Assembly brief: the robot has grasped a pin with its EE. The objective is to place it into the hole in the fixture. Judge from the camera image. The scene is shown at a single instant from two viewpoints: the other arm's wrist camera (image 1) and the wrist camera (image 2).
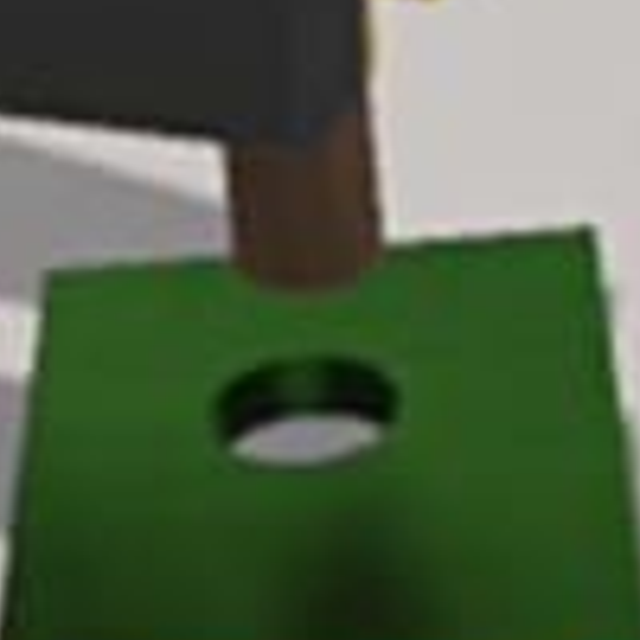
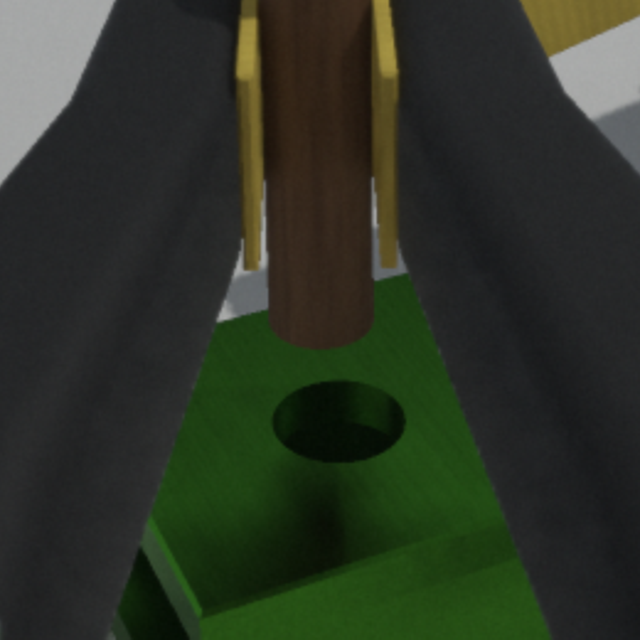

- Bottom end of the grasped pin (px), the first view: (309, 252)
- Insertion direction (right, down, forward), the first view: [0.10, 0.82, 0.56]
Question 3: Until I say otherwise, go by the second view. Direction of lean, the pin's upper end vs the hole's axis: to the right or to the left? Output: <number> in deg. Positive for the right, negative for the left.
0
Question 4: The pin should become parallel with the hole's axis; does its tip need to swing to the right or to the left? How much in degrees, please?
0°
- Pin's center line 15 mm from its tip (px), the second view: (318, 164)
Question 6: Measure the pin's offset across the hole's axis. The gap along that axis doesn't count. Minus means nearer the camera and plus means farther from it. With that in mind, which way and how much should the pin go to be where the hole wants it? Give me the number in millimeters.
-0.9 mm
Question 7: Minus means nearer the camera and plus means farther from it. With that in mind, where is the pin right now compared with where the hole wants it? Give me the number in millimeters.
+0.9 mm
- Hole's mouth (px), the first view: (303, 407)
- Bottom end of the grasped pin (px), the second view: (321, 318)
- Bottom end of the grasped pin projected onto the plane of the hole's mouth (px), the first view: (325, 397)
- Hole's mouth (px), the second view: (338, 420)
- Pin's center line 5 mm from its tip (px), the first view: (301, 177)
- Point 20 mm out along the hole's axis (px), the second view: (335, 222)
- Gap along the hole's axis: 10.0 mm
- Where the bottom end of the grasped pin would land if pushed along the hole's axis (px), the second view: (323, 414)
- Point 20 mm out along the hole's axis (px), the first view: (268, 107)
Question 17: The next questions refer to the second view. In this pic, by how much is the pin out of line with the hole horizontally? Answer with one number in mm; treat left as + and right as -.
+1.4 mm
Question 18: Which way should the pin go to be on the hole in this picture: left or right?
right
